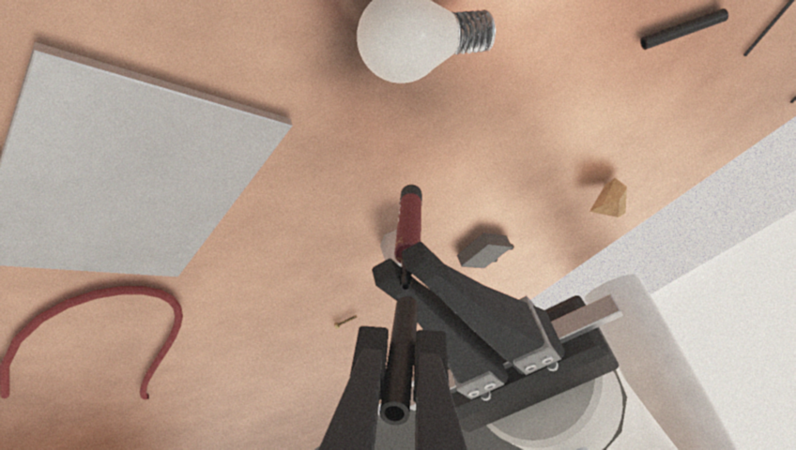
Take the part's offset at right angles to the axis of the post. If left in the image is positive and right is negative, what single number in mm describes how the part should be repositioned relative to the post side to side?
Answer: +0.9 mm

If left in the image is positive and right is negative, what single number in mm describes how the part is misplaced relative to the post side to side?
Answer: -0.9 mm

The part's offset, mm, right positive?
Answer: 0.9 mm

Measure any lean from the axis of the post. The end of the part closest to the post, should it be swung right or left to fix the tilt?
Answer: It should be swung left.

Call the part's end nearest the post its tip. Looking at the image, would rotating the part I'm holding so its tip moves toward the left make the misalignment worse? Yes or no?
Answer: No

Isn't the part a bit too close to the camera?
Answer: No

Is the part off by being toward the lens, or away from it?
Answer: Away from the lens, 1.5 mm.

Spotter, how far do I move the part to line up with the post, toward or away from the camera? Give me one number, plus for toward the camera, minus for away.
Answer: +1.5 mm
